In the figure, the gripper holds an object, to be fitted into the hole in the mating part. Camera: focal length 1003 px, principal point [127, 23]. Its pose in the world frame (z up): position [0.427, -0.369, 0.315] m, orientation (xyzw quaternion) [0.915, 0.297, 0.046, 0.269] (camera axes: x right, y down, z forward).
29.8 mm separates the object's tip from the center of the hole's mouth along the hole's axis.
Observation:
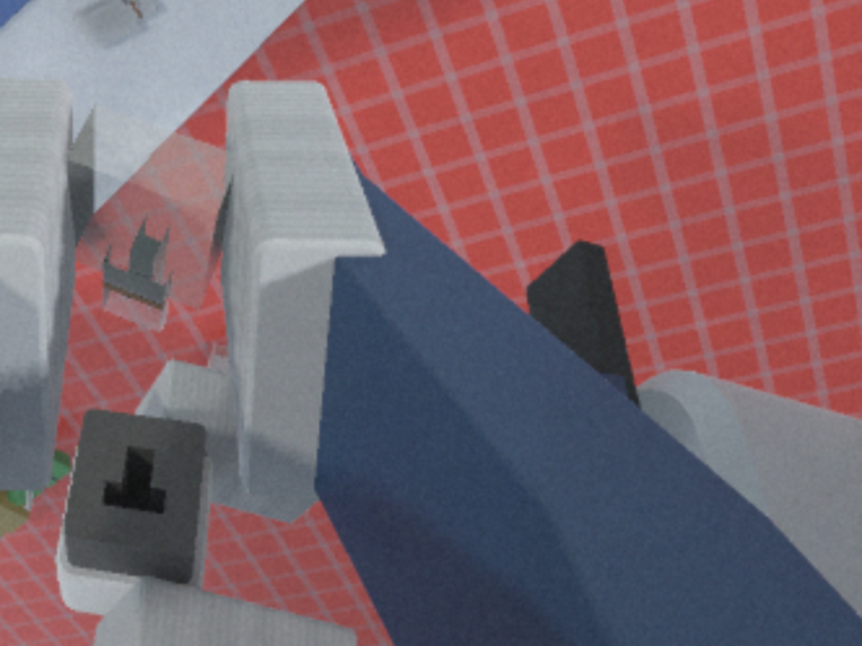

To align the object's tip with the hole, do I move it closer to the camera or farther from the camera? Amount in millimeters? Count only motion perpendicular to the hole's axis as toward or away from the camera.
8.5 mm closer
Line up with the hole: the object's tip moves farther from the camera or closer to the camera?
closer
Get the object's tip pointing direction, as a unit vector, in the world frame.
[0.50, -0.80, -0.32]
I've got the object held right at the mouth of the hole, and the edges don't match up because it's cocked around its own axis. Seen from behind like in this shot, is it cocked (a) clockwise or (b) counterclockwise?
a
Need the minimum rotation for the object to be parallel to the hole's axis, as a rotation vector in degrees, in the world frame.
[-5, -4, 2]
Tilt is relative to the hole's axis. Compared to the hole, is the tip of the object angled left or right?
Left.
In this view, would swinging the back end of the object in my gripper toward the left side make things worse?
No
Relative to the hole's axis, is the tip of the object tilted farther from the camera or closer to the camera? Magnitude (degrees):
7° farther
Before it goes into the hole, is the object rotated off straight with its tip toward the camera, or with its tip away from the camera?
It's rotated with its tip away from the camera.
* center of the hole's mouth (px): [137, 477]
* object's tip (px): [142, 295]
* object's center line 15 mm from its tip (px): [147, 233]
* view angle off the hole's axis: 22°
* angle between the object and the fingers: 61°
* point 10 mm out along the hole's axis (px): [137, 444]
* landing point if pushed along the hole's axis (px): [142, 414]
